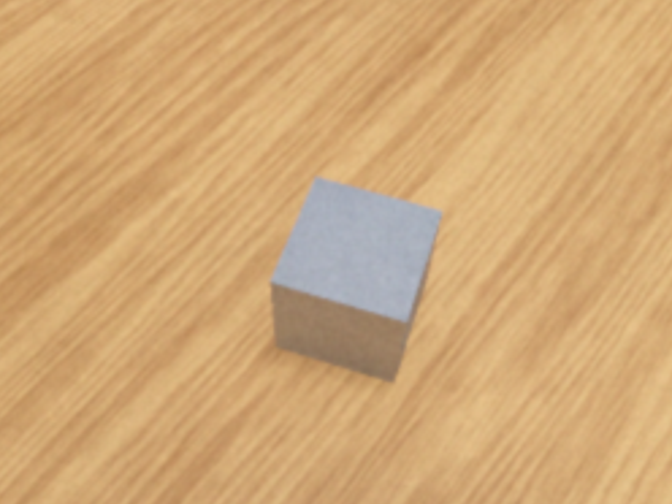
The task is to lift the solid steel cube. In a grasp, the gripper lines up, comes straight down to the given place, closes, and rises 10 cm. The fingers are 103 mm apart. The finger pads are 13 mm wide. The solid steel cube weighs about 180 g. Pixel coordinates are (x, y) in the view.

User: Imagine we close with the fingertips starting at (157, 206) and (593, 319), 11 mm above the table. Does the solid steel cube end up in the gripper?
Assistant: Yes.
